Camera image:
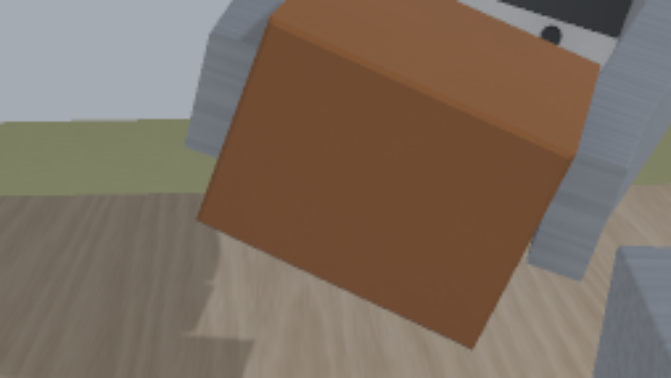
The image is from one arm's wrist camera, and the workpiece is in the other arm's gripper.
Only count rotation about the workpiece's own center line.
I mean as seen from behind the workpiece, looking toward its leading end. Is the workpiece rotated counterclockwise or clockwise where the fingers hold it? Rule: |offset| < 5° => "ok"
counterclockwise
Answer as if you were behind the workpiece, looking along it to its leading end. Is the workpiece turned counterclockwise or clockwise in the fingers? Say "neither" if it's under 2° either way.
counterclockwise
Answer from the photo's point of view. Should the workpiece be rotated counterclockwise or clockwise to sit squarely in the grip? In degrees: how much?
counterclockwise, 6.1°
